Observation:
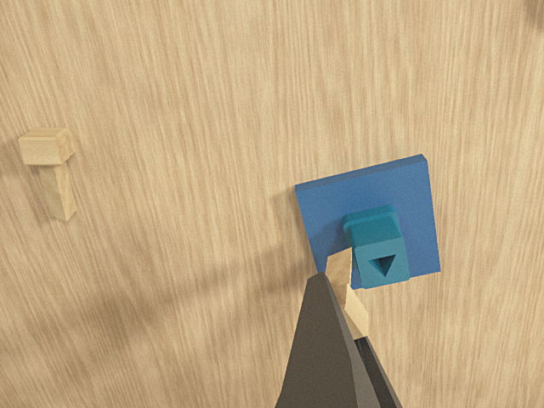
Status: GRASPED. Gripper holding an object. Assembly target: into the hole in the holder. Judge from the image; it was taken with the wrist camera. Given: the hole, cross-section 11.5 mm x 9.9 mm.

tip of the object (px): (343, 257)
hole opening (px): (382, 264)
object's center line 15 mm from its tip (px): (341, 282)
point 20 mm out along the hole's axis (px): (395, 297)
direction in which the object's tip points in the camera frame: [0.19, -0.48, 0.85]
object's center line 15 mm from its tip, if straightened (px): (349, 281)
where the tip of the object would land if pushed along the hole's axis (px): (342, 254)
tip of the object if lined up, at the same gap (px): (384, 267)
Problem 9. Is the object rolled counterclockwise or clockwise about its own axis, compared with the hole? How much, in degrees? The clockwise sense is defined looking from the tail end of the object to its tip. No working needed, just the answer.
counterclockwise, 18°
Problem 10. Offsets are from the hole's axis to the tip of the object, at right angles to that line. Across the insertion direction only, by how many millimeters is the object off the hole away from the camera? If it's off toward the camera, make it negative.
-9.6 mm
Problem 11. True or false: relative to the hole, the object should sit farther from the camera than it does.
True
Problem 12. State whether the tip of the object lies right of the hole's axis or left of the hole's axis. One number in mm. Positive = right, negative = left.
-13.6
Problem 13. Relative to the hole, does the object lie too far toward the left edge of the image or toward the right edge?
It lies too far toward the left edge.
